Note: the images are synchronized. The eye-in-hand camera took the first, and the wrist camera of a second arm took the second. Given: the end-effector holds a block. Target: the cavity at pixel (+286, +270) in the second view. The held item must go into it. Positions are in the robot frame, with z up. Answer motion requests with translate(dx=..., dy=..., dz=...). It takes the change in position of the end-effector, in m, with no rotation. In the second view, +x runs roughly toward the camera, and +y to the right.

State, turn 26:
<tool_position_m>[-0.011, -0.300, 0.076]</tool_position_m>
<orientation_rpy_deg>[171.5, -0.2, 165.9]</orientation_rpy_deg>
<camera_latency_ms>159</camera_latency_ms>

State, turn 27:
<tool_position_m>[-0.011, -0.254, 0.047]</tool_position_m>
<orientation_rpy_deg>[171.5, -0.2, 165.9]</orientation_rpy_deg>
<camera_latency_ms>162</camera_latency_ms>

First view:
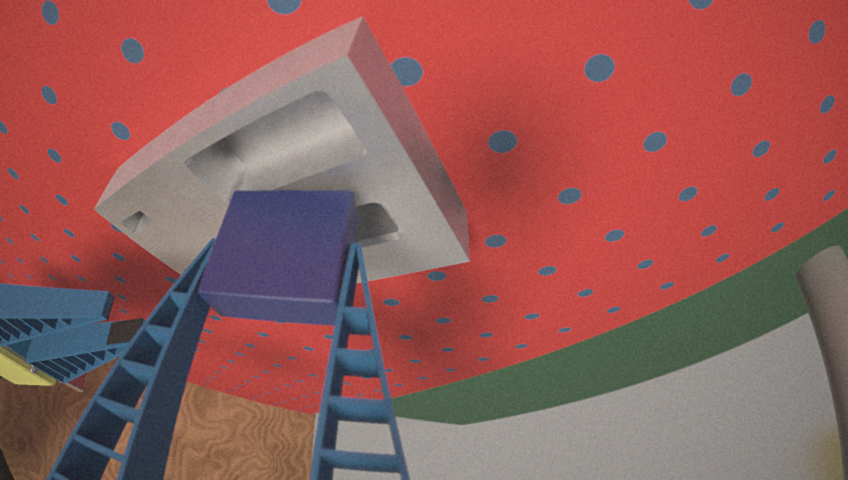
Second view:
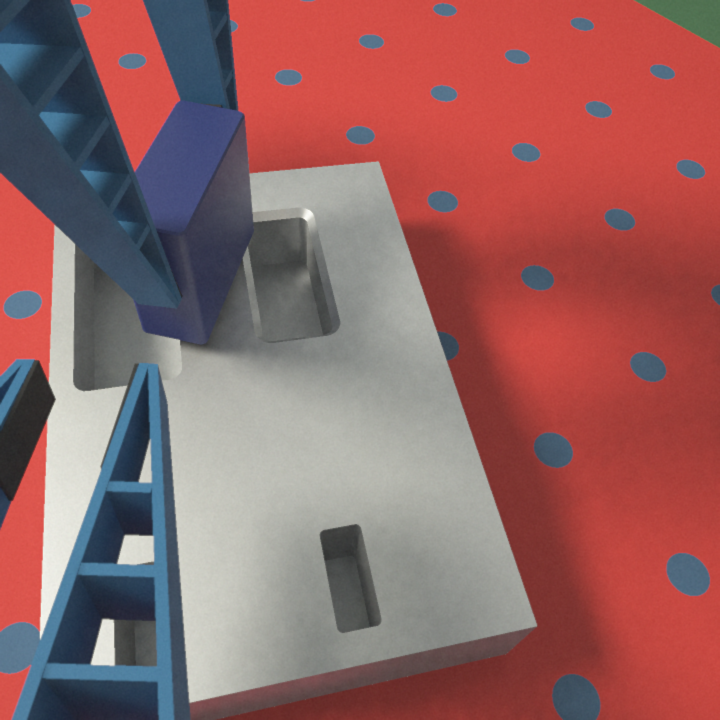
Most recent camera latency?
162 ms
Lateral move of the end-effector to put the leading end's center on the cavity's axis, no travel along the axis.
translate(dx=-0.006, dy=0.022, dz=0.000)
